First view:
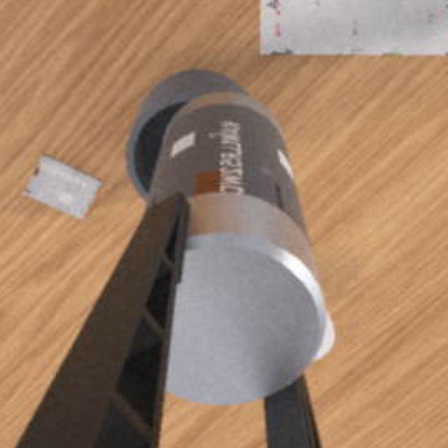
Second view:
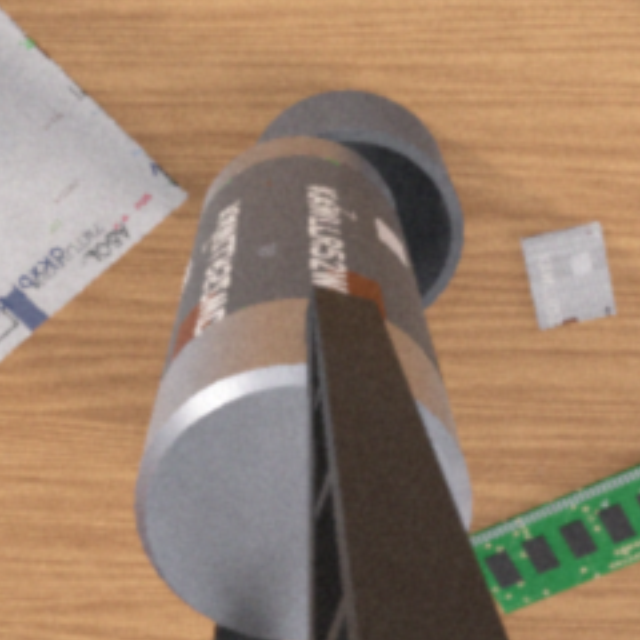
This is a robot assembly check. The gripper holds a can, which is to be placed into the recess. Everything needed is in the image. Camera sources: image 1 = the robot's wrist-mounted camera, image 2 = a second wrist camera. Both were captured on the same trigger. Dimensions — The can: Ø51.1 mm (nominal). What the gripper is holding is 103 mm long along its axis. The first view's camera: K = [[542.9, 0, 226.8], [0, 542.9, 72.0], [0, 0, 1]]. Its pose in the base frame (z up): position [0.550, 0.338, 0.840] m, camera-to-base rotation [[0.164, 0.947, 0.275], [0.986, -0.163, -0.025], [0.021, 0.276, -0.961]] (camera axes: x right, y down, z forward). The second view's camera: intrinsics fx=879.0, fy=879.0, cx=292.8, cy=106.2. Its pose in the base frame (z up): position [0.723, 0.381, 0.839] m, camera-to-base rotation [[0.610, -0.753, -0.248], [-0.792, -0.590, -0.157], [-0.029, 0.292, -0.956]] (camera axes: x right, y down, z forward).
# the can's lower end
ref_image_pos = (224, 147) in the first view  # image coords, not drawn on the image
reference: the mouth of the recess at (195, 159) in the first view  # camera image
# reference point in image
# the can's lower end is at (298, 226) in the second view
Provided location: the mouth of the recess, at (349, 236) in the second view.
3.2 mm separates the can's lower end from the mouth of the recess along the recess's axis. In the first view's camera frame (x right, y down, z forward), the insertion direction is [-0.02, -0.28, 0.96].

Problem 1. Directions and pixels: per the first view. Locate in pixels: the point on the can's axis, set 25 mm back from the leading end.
(223, 175)
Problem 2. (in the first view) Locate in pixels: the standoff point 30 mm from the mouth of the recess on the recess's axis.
(192, 193)
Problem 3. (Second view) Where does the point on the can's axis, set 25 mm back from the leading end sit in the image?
(299, 271)
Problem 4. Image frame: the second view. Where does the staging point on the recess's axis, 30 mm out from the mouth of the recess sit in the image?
(354, 292)
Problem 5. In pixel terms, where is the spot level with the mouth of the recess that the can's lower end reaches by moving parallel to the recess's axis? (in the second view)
(299, 221)
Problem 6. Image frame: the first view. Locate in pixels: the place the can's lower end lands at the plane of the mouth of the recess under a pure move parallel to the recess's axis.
(224, 144)
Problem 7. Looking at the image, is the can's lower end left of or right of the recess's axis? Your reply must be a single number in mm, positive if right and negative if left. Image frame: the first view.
12.1
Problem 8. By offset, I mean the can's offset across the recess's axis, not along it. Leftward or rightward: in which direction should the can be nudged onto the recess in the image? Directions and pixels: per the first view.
Leftward
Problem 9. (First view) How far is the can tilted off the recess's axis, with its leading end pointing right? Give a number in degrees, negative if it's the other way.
1
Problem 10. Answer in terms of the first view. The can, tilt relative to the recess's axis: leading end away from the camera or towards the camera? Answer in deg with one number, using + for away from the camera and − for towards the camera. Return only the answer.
-1
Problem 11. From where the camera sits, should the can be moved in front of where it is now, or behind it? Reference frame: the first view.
behind
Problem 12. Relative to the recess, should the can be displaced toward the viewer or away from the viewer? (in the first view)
Away from the viewer
